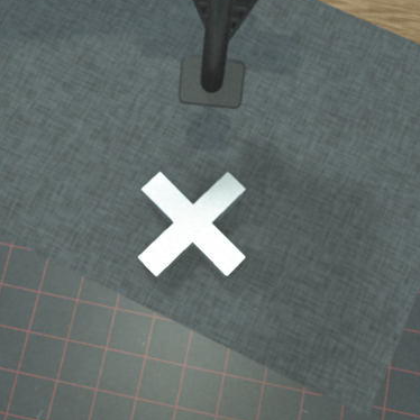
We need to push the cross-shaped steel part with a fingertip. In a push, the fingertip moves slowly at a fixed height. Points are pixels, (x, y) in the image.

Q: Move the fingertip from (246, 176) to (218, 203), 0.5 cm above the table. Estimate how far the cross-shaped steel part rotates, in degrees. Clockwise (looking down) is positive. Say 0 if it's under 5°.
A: 0
